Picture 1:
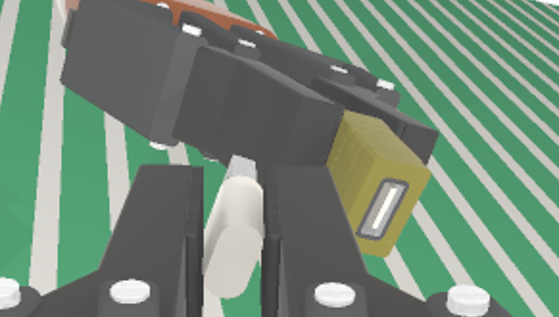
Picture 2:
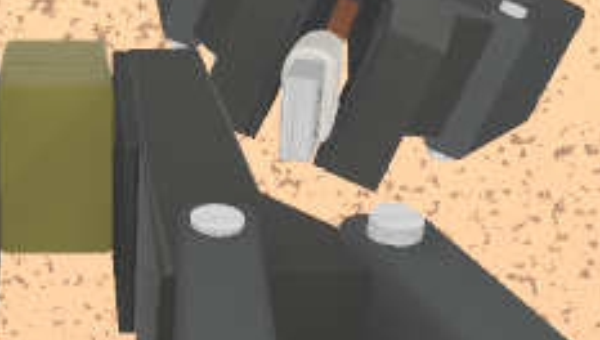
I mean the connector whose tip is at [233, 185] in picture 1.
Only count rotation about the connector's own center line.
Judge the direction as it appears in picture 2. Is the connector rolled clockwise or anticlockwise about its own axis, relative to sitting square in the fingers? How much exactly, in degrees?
18° anticlockwise
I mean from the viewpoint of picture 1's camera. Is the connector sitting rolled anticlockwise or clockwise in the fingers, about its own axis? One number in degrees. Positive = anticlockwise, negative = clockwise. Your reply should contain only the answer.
-18
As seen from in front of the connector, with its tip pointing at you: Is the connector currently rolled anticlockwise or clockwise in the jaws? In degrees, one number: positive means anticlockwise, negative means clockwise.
+18
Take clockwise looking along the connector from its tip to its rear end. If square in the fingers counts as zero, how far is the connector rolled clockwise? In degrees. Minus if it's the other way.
-18
